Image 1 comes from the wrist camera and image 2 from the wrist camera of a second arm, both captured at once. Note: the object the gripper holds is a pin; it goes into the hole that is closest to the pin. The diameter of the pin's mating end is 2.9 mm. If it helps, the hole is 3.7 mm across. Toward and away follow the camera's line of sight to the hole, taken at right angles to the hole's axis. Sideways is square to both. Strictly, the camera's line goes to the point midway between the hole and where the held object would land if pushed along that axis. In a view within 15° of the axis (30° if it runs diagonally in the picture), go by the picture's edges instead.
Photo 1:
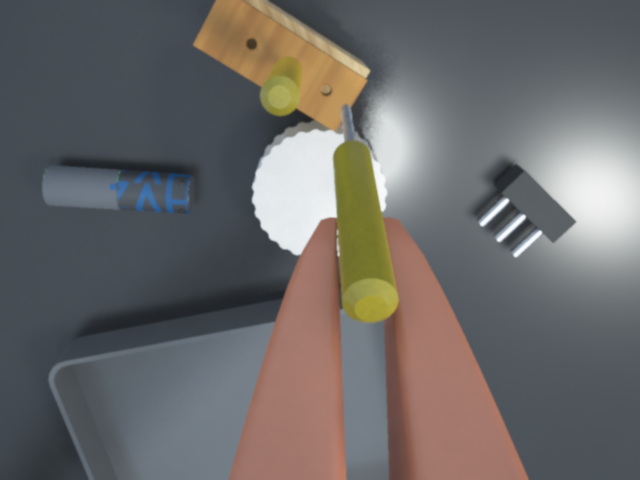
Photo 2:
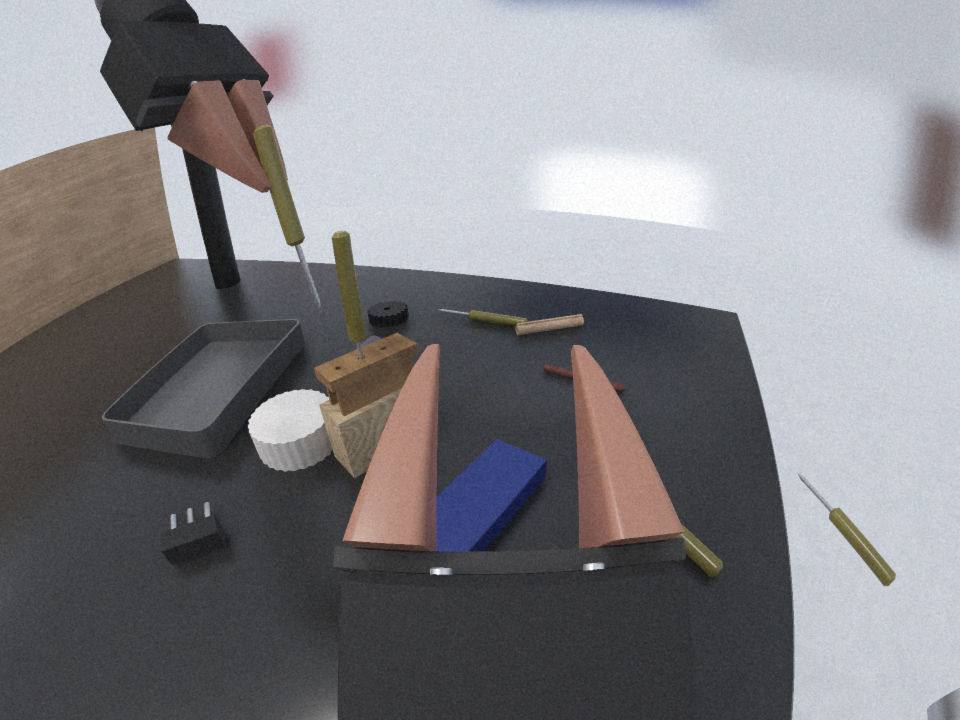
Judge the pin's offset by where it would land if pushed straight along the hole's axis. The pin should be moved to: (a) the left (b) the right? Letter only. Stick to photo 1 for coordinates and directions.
a

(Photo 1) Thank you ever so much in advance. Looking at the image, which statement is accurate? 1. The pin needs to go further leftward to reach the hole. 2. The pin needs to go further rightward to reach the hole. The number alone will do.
1

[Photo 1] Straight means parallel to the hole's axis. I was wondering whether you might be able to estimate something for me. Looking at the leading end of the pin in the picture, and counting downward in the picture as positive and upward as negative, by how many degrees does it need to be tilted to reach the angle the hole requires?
+11°

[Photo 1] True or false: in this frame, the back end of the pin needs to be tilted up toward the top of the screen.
True

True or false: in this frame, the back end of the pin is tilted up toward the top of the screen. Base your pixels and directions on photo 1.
False

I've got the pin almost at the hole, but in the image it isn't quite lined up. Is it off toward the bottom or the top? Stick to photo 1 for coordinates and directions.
top

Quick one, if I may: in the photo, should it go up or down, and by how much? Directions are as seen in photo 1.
Down, 1 mm
